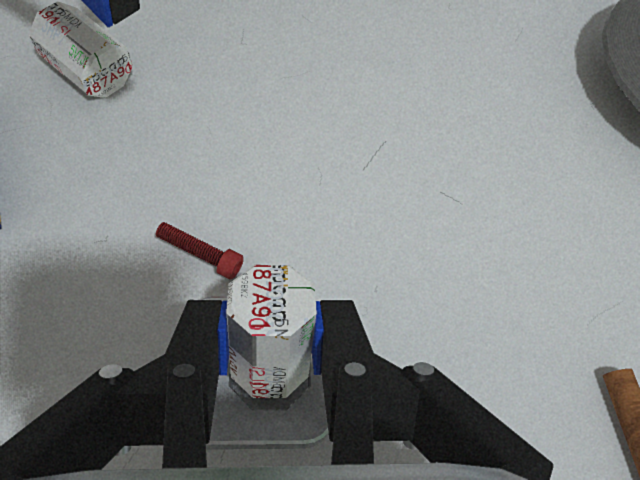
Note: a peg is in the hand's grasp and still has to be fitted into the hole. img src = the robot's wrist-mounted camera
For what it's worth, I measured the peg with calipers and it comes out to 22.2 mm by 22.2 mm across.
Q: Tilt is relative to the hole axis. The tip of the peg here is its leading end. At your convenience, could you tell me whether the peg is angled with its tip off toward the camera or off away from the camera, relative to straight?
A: Toward
